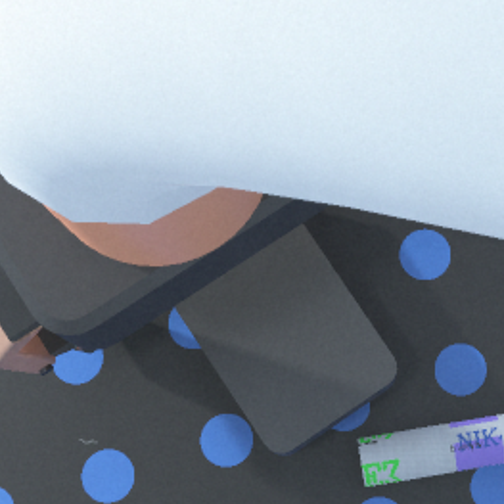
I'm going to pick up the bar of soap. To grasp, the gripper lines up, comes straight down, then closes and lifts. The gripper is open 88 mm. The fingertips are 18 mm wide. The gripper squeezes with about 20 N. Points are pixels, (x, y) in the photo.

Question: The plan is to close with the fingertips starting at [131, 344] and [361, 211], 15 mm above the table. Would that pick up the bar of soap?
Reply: Yes
